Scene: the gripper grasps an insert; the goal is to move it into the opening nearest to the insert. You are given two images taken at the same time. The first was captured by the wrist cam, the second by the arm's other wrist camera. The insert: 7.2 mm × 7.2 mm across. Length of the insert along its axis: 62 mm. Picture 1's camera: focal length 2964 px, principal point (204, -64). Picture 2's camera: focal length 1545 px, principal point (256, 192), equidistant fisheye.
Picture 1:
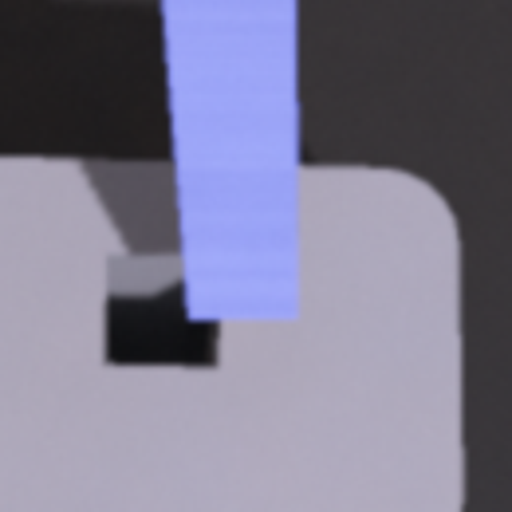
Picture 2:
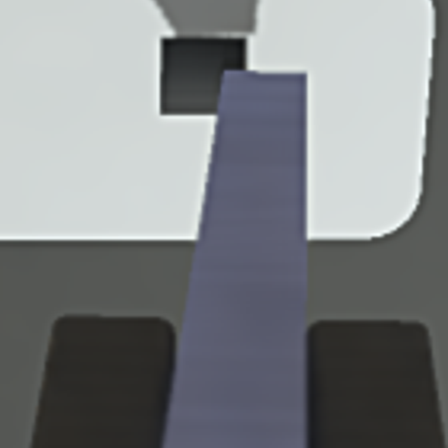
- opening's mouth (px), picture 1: (162, 310)
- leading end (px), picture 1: (243, 269)
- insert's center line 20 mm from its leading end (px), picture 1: (237, 127)
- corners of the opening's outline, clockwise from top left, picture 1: (106, 253), (220, 257), (219, 368), (103, 365)
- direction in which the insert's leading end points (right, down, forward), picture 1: [0.03, 0.53, 0.84]
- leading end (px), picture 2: (265, 110)
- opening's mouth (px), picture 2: (203, 76)
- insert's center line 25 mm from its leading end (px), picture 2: (255, 231)
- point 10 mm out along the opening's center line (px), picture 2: (204, 130)
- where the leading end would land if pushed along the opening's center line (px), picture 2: (261, 69)
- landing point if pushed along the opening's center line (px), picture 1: (237, 303)

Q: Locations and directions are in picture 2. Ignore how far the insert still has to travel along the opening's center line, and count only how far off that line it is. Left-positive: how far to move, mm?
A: 5.3 mm

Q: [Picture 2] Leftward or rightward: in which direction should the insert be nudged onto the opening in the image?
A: Leftward

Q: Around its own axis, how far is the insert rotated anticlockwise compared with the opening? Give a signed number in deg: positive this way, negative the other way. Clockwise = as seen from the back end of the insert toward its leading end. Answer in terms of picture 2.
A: 0

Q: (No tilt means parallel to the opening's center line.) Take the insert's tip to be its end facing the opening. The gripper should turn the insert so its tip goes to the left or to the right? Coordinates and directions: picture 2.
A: So the tip goes to the left.

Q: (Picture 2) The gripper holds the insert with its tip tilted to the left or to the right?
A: The tip is tilted to the right.

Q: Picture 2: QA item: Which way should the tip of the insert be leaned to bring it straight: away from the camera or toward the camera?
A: The tip should be leaned 9° toward the camera.

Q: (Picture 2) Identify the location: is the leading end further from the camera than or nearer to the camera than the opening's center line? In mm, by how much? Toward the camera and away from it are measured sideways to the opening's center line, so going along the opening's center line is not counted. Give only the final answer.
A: 0.4 mm nearer
